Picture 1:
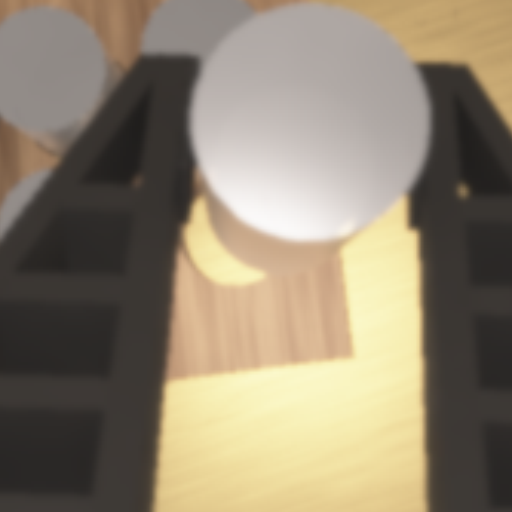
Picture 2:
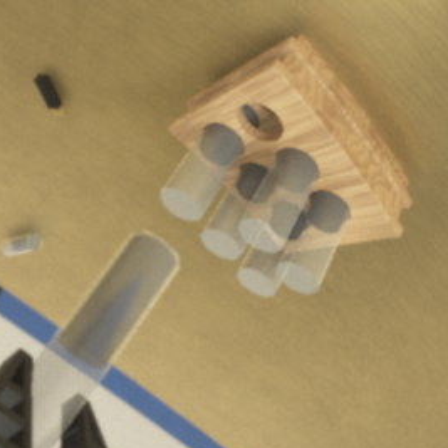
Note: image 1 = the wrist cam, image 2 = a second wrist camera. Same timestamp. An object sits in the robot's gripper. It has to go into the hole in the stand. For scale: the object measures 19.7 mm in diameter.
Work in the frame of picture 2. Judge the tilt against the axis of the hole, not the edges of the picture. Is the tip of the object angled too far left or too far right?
Too far right
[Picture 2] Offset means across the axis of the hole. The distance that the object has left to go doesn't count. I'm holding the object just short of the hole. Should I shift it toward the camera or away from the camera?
I should shift it away from the camera.
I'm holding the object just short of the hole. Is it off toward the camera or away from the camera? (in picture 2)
It's off toward the camera.
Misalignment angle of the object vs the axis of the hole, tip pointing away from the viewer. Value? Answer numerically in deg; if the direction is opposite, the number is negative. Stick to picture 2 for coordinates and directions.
1
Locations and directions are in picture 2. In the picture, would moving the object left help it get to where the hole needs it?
No
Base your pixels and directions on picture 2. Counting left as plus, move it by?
-7.4 mm
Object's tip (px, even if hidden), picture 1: [280, 200]
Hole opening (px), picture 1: [234, 226]
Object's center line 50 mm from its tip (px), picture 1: [296, 159]
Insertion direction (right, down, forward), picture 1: [0.00, 0.10, 1.00]
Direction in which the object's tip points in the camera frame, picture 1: [-0.04, 0.11, 0.99]
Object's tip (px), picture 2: [156, 249]
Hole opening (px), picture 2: [260, 122]
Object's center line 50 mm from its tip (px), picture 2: [70, 367]
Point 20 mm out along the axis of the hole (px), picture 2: [242, 151]
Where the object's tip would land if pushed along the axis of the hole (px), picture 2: [249, 105]
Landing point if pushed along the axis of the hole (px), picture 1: [285, 233]
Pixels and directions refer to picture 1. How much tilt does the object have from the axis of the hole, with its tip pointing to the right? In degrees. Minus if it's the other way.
-2
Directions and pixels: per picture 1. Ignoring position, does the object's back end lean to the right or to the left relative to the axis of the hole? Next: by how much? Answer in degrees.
Right, 2°
